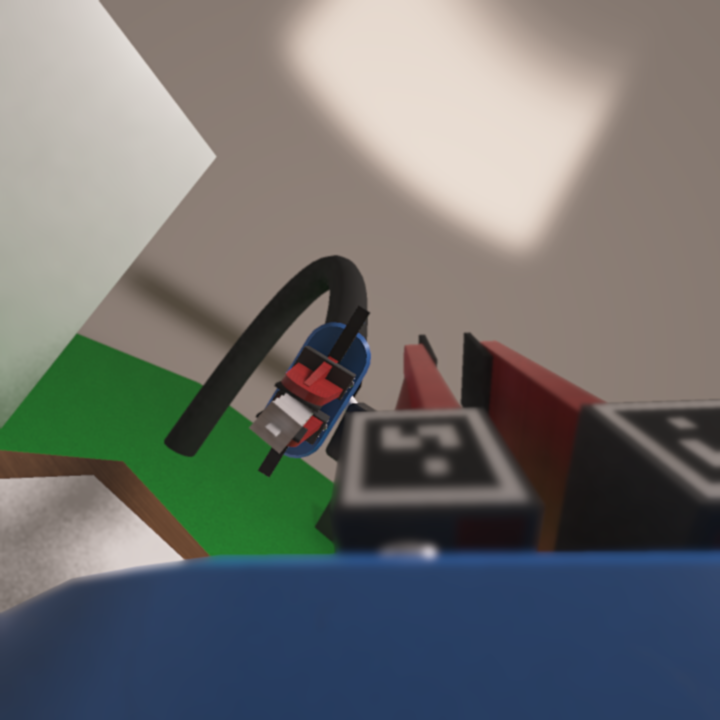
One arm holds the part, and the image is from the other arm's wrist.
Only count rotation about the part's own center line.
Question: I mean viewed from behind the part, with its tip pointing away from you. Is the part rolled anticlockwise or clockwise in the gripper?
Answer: anticlockwise

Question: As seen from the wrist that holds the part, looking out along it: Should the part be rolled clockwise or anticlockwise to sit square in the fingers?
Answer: clockwise
